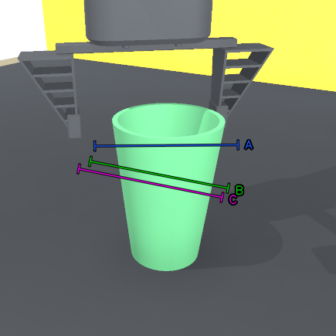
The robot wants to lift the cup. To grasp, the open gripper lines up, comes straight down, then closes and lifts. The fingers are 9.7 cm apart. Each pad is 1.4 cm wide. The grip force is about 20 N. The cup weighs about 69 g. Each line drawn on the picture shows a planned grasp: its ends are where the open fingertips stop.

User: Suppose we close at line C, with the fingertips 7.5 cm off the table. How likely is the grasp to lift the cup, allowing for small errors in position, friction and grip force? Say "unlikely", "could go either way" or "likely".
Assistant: unlikely
